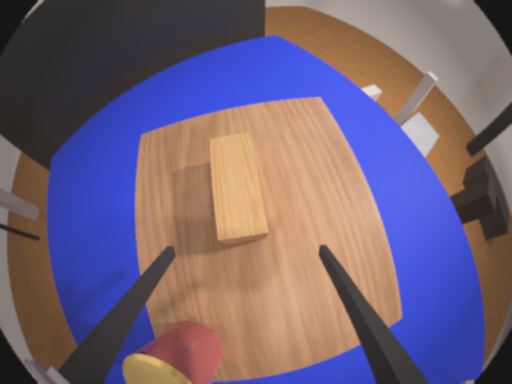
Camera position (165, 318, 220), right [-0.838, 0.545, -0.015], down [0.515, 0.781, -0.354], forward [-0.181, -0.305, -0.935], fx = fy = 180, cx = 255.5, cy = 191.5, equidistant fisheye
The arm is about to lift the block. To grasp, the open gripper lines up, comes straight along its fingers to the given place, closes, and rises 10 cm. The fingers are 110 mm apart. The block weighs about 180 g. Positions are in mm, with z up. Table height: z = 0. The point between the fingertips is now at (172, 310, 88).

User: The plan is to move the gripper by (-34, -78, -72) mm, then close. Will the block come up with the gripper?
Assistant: Yes

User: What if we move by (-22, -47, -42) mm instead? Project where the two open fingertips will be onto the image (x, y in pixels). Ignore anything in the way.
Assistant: (190, 204) and (295, 202)

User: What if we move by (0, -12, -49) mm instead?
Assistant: (190, 243) and (296, 243)

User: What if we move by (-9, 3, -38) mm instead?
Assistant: (200, 251) and (315, 248)

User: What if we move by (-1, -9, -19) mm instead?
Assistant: (180, 242) and (306, 241)

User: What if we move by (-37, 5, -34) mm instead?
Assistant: (225, 237) and (338, 232)

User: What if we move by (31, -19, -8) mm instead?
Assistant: (144, 247) and (270, 252)

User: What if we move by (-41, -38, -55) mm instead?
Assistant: (212, 204) and (310, 202)

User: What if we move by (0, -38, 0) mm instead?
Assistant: (157, 210) and (290, 208)
